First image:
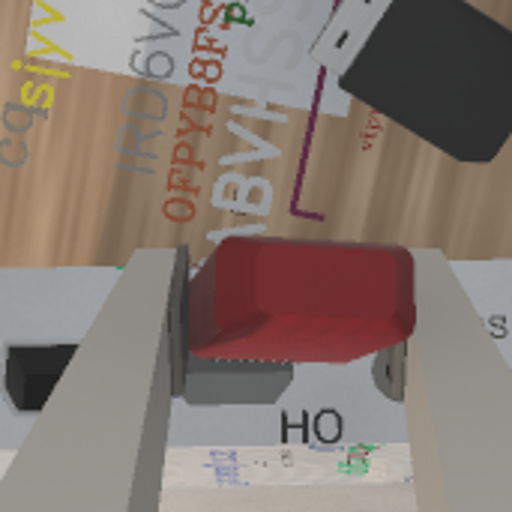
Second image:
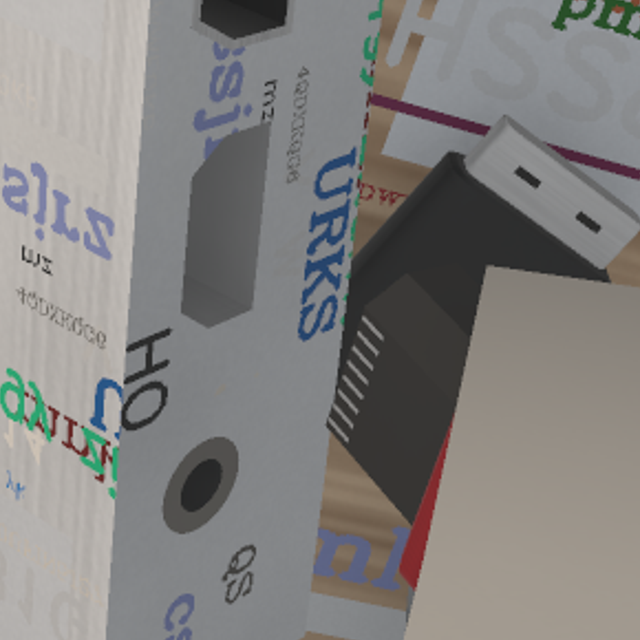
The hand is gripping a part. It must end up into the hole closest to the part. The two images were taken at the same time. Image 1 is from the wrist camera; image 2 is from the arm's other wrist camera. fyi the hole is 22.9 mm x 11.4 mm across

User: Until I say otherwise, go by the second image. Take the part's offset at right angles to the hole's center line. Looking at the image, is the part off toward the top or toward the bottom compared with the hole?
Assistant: It's off toward the bottom of the image.

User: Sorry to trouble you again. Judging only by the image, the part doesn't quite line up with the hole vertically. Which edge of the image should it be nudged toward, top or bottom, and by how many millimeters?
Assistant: Top, 3.9 mm

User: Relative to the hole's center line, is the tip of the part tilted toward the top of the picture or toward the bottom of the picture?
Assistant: Up

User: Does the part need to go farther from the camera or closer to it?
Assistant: Closer to the camera, by 3.1 mm.

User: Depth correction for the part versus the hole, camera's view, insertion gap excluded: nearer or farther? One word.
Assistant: nearer

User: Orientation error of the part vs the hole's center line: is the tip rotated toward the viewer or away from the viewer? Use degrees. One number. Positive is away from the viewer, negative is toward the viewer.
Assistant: 4.4

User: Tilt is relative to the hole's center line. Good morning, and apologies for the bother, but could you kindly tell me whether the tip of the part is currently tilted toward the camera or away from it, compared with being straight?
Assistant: Away
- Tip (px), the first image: (255, 330)
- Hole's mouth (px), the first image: (231, 374)
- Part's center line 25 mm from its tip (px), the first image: (283, 311)
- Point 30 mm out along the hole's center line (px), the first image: (224, 318)
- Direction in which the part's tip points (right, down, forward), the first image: [-0.20, 0.28, 0.94]
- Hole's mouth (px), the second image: (224, 231)
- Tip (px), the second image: (385, 355)
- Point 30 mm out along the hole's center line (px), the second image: (443, 341)
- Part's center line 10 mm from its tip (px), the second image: (441, 417)
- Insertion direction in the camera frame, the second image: [-0.80, -0.36, 0.48]
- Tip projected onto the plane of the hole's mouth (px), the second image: (223, 271)
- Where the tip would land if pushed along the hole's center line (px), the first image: (258, 372)
